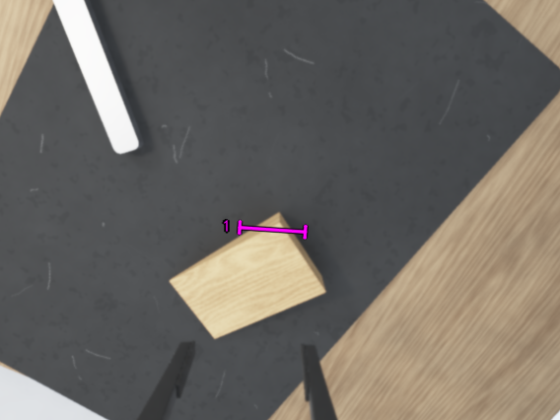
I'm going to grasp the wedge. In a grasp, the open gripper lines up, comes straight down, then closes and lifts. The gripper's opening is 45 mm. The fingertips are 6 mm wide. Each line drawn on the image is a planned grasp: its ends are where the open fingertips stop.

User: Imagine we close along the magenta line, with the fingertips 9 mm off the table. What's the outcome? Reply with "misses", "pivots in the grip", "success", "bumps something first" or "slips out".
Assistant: slips out
